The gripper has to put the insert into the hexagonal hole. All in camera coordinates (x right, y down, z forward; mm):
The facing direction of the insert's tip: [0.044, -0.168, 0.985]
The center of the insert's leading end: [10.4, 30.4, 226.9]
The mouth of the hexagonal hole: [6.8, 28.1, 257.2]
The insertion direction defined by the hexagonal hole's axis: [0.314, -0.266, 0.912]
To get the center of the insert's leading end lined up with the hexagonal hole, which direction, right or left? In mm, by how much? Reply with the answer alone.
Left, 13 mm

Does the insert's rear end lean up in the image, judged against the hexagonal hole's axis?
Yes

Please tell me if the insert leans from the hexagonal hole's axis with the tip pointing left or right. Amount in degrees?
Left, 16°

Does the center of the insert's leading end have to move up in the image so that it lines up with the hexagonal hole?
No
